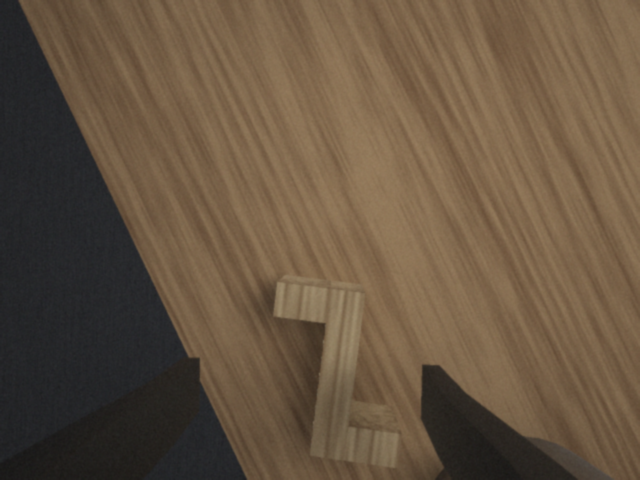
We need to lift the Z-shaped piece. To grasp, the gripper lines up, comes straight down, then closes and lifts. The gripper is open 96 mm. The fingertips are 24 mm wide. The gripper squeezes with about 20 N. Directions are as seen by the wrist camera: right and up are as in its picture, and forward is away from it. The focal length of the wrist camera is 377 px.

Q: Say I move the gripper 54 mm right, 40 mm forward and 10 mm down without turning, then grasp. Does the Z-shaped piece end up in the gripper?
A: No.

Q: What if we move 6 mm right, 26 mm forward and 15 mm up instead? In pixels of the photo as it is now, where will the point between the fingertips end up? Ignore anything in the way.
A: (323, 337)

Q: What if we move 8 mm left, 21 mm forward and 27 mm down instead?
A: (294, 426)

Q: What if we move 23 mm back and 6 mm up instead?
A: (307, 396)

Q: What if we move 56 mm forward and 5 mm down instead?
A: (312, 359)

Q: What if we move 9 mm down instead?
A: (309, 409)

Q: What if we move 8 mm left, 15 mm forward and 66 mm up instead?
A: (293, 236)

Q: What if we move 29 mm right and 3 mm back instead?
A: (377, 390)

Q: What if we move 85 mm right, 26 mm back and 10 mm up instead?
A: (540, 387)
